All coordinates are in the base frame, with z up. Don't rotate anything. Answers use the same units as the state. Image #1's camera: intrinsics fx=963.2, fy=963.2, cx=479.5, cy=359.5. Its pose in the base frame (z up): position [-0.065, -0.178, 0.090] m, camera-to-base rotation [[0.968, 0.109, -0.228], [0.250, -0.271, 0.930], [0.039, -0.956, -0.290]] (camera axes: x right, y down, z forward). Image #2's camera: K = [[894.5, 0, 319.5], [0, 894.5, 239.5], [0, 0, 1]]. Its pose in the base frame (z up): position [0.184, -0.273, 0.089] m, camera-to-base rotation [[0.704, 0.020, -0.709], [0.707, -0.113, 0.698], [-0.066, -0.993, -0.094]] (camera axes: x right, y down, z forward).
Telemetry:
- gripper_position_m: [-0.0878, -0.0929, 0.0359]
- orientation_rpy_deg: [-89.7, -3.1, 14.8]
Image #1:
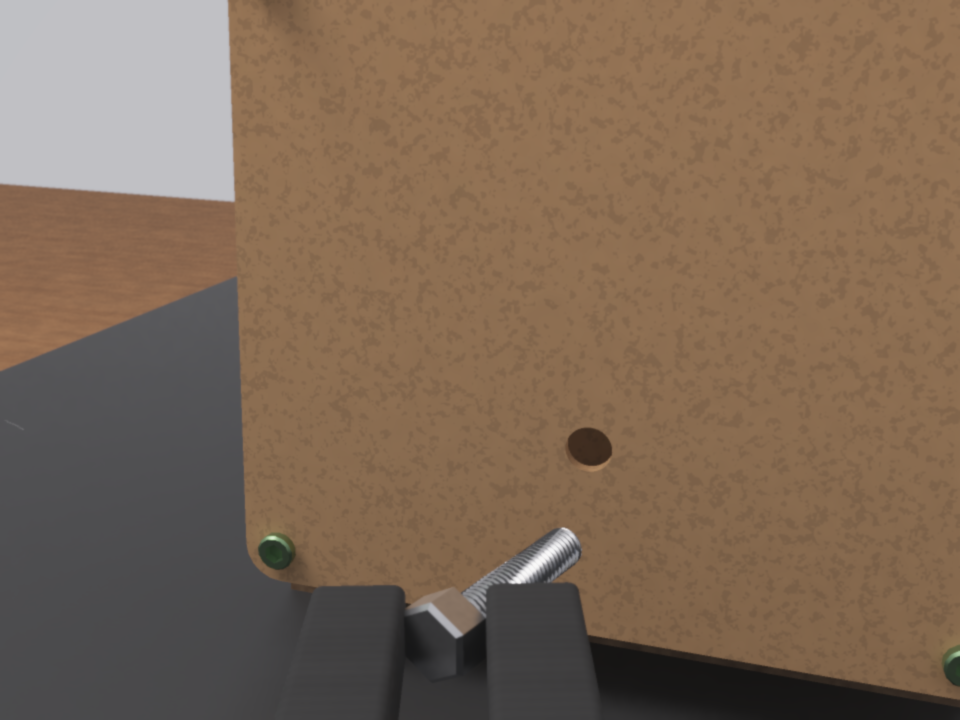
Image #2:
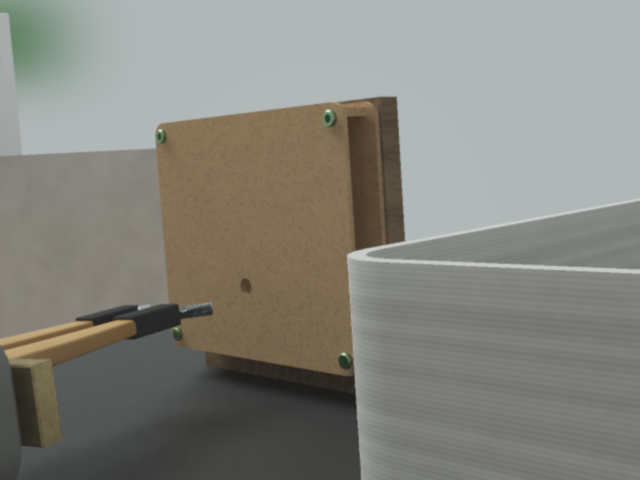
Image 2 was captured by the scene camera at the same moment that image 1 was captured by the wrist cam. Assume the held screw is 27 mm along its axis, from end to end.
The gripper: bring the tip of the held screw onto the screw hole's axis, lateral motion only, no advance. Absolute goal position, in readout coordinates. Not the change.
[-0.0879, -0.0929, 0.0418]
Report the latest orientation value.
[-89.7, -3.1, 14.8]
